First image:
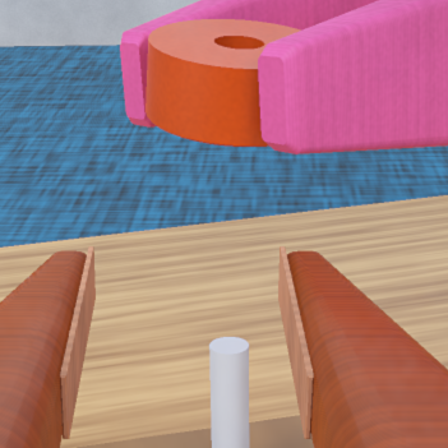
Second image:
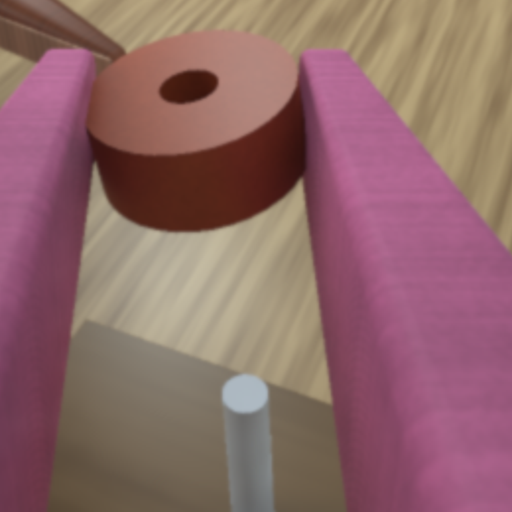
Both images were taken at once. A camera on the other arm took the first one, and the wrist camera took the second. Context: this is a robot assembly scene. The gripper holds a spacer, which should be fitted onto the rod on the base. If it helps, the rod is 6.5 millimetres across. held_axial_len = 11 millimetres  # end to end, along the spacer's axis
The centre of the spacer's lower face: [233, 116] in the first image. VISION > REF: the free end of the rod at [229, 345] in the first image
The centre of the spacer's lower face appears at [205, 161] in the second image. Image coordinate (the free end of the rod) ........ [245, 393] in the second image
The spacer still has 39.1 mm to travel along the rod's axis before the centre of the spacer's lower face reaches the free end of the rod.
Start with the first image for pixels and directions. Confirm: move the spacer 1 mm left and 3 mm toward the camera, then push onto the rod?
No. That move goes the wrong way. Swing the spacer's tail end 4.8° left and 4.7° away from the camera, pivoting on its lower end. Move the spacer 1 mm left and 3 mm away from the camera. Then push it straight on.
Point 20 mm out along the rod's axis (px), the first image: [227, 230]
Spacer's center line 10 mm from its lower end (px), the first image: [238, 49]
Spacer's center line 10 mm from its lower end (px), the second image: [190, 94]
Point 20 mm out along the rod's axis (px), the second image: [237, 284]
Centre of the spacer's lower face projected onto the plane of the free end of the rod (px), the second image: [223, 387]
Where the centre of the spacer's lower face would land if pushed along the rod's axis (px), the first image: [236, 353]

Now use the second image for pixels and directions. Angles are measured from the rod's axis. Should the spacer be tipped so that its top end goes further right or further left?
right

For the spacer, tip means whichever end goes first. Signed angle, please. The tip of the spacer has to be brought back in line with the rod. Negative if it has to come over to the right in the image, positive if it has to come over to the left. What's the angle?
6.7°
